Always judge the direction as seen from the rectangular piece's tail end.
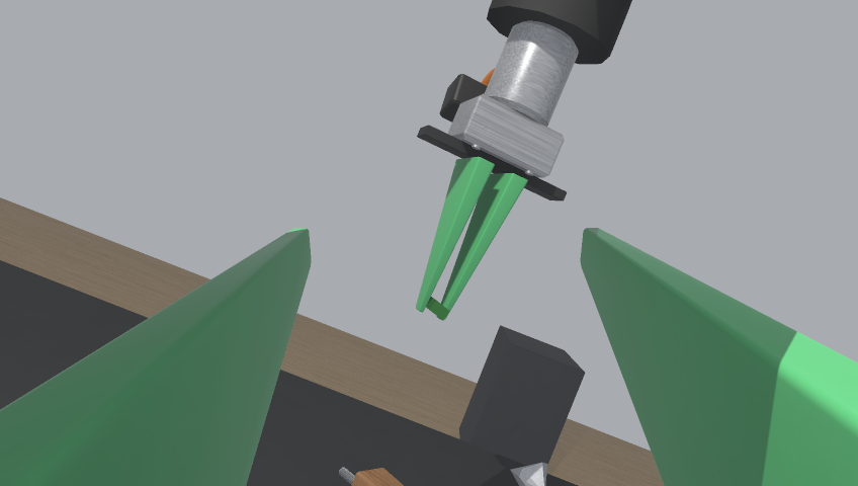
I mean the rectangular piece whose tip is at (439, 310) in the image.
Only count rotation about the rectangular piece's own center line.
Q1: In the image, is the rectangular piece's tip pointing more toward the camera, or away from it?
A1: Toward

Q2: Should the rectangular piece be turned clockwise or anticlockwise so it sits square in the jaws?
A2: Clockwise
